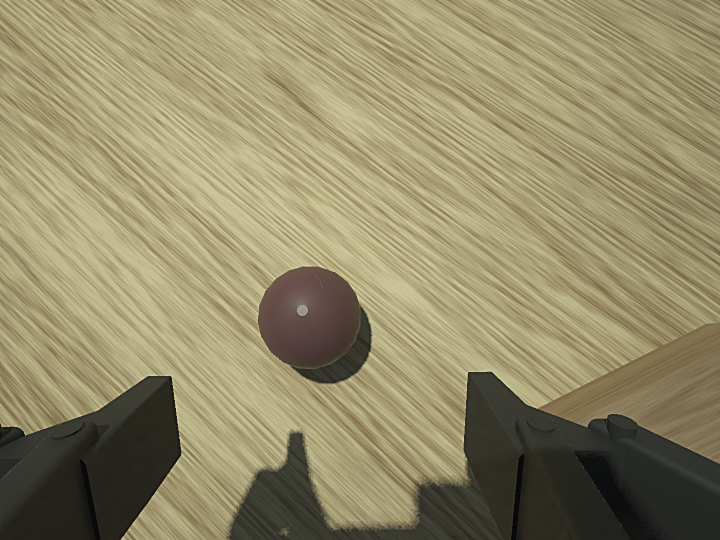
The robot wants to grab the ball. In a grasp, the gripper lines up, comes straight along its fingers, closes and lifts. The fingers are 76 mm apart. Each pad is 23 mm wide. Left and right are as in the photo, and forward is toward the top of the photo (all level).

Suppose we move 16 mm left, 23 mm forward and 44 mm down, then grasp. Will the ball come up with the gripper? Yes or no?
No
